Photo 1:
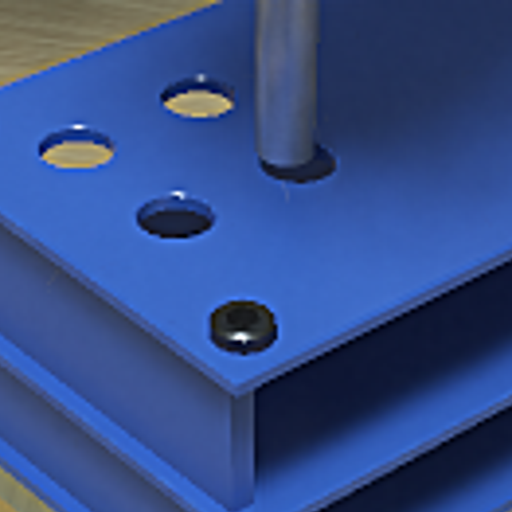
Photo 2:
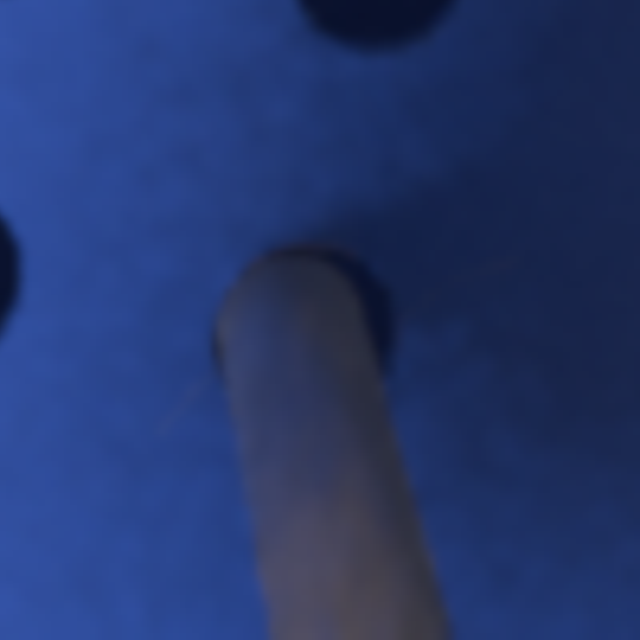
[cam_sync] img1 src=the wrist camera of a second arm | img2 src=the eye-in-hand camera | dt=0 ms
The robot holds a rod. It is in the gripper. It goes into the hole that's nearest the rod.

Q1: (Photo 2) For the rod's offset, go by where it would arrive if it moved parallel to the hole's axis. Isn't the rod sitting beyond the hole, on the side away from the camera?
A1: No
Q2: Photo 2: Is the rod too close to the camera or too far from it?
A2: Too close
